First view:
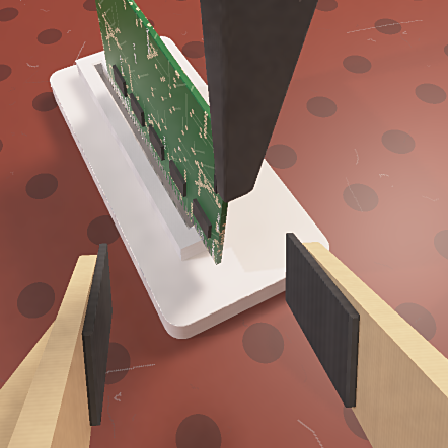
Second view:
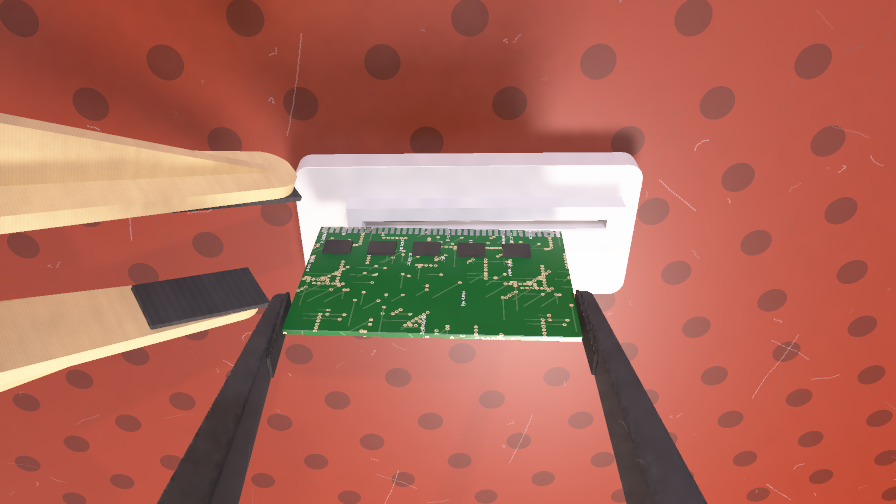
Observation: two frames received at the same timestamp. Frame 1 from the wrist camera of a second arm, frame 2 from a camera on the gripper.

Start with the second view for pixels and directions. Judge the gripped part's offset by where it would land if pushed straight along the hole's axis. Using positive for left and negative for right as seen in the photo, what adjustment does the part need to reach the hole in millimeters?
-15.1 mm
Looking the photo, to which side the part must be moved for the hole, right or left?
Right
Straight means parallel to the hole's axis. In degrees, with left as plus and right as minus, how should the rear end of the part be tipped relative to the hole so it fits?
-3°
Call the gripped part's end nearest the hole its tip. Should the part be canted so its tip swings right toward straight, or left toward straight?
Left
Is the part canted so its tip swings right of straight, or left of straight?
Right
